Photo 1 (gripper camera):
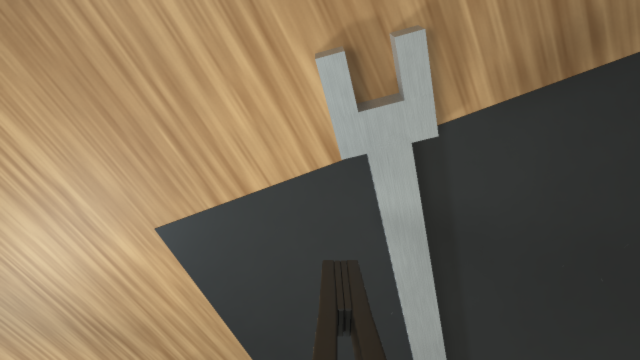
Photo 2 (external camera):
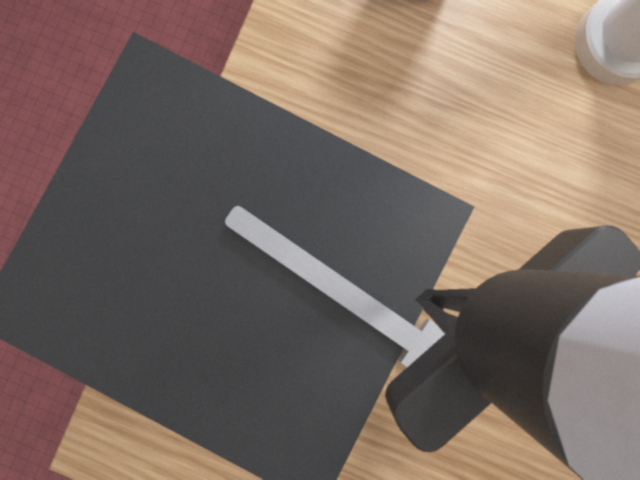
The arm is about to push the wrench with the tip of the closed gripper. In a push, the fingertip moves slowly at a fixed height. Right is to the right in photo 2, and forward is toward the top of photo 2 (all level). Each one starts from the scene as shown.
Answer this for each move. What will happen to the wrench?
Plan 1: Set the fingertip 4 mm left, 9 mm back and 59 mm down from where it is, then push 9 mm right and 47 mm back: It slides, and turns clockwise by about 10° (seen from above).
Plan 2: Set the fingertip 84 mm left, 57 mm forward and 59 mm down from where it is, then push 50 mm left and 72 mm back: It slides, and turns counterclockwise by about 30° (seen from above).
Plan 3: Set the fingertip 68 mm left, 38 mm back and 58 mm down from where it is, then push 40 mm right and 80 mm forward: It slides, and turns counterclockwise by about 20° (seen from above).
